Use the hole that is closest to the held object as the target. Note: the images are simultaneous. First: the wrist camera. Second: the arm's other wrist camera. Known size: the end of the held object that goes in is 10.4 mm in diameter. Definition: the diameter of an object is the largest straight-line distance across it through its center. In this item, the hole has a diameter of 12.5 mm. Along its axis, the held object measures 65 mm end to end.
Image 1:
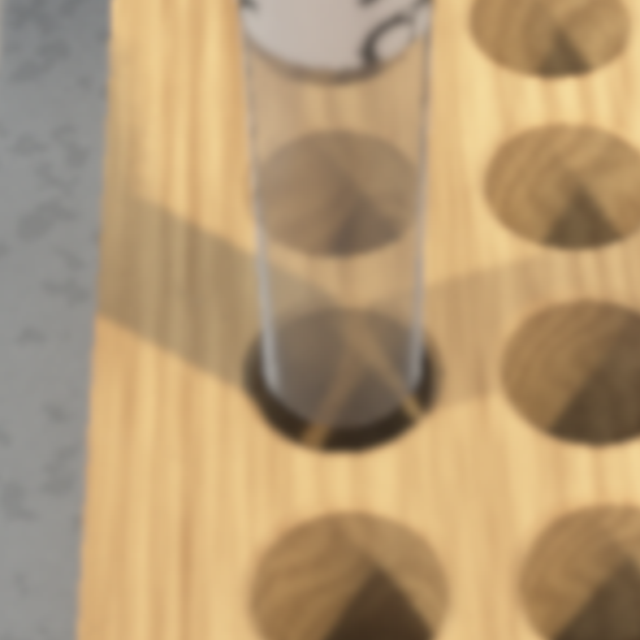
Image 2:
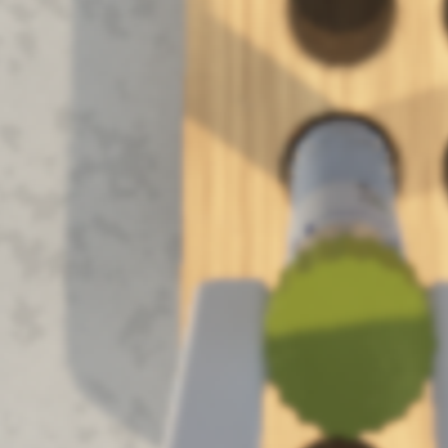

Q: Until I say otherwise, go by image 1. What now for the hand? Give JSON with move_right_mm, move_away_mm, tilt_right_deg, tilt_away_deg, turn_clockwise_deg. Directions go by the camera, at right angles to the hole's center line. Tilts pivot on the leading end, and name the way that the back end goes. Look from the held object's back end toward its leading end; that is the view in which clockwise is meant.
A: {"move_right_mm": 0.0, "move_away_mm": -0.1, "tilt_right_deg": 0, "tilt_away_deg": 0, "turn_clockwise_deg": 0}
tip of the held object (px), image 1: [342, 370]
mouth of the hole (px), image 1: [342, 373]
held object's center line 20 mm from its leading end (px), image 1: [339, 160]
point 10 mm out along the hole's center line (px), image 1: [340, 276]
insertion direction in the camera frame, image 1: [0.02, 0.53, 0.84]
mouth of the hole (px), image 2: [341, 169]
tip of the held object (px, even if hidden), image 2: [341, 168]
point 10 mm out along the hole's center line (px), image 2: [342, 189]
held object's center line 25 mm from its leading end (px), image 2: [344, 222]
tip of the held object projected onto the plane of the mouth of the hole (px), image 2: [341, 168]
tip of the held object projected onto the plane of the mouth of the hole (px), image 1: [342, 371]

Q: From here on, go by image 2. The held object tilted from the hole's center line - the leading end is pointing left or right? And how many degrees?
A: 0°
